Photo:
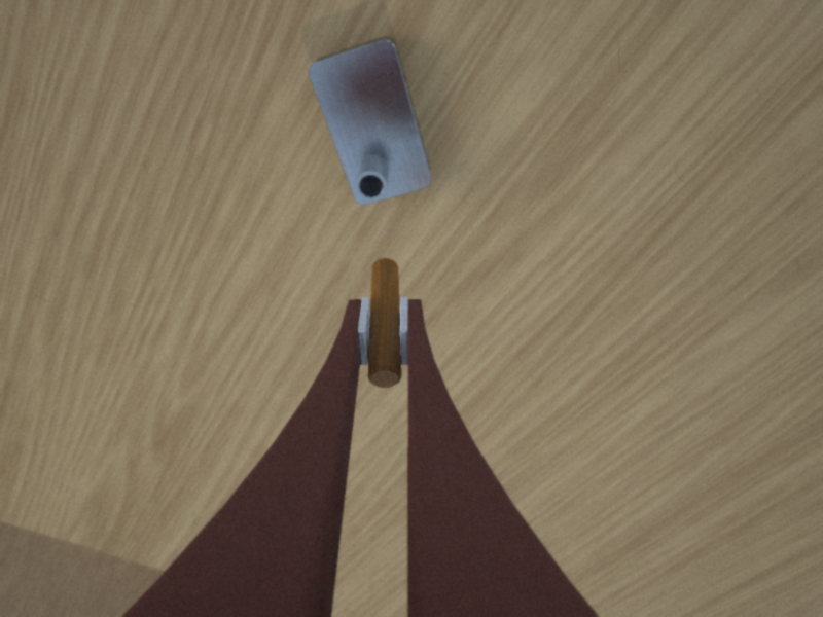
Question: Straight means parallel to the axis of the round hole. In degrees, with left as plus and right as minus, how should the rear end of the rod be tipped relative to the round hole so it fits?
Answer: +3°

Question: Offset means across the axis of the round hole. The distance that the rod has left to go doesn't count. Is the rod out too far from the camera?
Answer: Yes

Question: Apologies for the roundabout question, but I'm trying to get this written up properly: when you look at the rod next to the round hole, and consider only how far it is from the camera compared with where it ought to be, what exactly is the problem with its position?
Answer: It's too far from the camera

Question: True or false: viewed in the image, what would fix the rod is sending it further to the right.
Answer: False

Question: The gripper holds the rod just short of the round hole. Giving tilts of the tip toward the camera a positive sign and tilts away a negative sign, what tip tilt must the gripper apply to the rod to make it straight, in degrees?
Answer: -9°

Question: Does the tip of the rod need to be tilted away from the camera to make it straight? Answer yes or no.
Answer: yes
